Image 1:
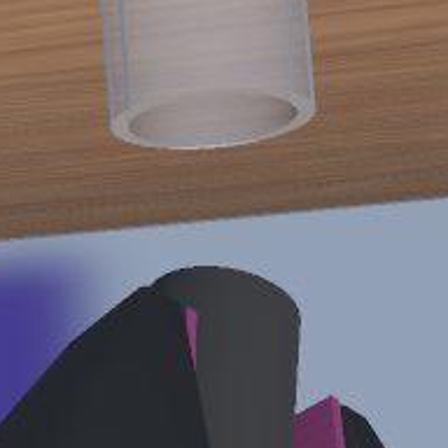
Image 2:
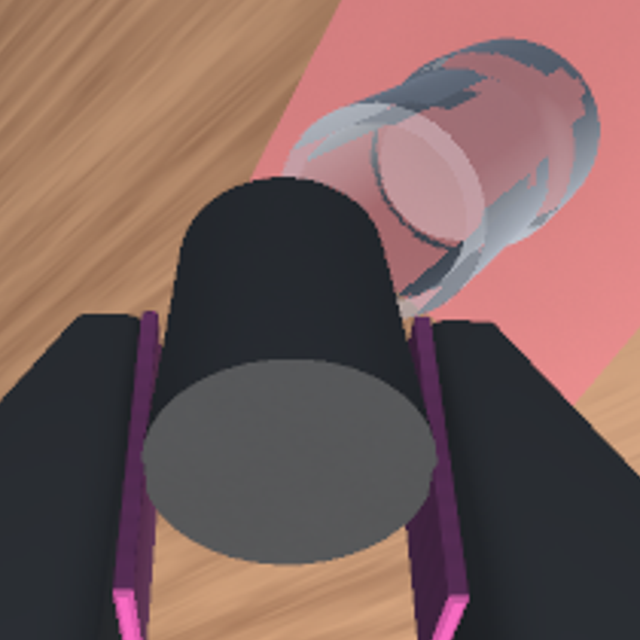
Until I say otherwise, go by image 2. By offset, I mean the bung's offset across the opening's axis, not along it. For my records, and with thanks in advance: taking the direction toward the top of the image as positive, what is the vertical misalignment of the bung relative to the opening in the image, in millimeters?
+1 mm
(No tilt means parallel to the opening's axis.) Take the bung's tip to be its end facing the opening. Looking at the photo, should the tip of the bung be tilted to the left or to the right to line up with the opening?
To the right.
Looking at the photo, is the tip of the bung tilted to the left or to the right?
To the left.
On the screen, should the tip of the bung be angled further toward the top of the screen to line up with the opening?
No
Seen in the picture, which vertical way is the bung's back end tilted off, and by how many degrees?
Down, 15.7°
